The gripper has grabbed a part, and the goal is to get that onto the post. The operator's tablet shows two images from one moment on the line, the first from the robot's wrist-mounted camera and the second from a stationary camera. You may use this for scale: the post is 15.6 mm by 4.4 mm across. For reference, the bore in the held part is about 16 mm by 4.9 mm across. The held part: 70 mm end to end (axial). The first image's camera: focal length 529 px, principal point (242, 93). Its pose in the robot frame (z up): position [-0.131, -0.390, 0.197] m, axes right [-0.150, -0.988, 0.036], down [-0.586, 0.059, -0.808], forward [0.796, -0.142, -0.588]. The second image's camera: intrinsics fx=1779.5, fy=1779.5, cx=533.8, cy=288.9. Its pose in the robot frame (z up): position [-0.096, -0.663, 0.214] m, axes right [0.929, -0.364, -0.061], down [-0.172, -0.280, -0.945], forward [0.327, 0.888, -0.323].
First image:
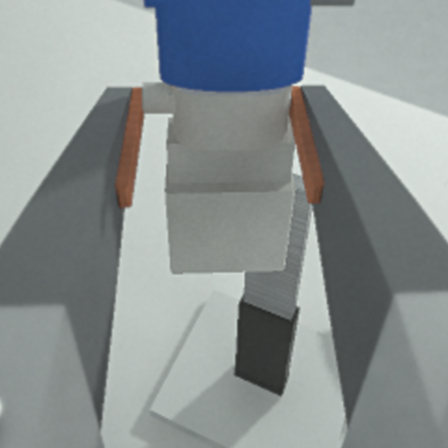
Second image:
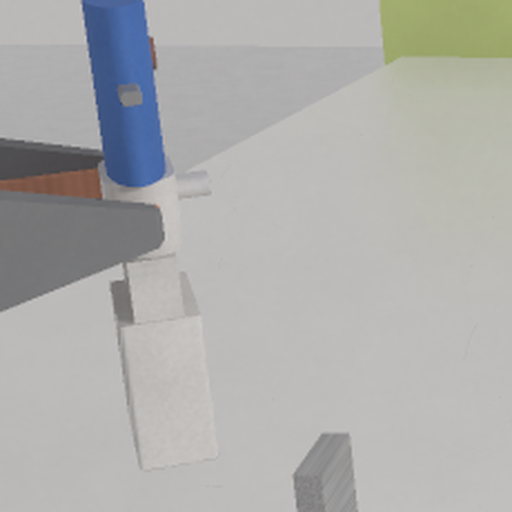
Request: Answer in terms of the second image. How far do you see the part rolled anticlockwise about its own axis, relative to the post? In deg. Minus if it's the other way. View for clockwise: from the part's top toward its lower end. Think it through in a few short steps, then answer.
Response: Across its lower end, its midline runs from (134, 444) to (211, 431)
Matched to the post, that would run from (137, 437) to (209, 438)
So it's rolled about 26° anticlockwise
So: 26
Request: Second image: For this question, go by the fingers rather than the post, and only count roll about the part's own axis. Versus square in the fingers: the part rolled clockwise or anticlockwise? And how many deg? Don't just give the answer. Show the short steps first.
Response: Across its lower end, its midline runs from (134, 444) to (211, 431)
Square in the fingers, that would run from (134, 444) to (211, 431)
So it's rolled about 0°
So: 0°
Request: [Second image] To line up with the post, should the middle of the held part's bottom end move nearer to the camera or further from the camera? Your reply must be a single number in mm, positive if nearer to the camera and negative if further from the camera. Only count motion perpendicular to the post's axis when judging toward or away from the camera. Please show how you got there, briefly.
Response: The second image: lower end at (173, 437), post at (321, 453)
The first image: lower end at (227, 248), post at (284, 177)
Let g be the gap along the axis, d the offset away from the second image's camera, and s the offset to the right in the second image
s ≈ -22.3 mm
In the second image it looks 5.2 mm out along the axis: 0.92 g + 0.4 d + 0.02 s = 5.2
In the first image it looks -10.2 mm across the axis (right is positive): -0.99 d - 0.12 s = -10.2
Solving: g = 0.5 mm, d = 13.0 mm
So: 13.0
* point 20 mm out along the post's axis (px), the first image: (291, 112)
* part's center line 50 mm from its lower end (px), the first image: (233, 43)
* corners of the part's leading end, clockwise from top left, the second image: (129, 417), (203, 405), (219, 459), (140, 472)
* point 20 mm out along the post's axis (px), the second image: (308, 330)
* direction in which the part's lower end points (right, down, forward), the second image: [0.06, 0.94, 0.32]
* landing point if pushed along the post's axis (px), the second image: (173, 440)
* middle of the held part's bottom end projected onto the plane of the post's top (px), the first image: (226, 250)
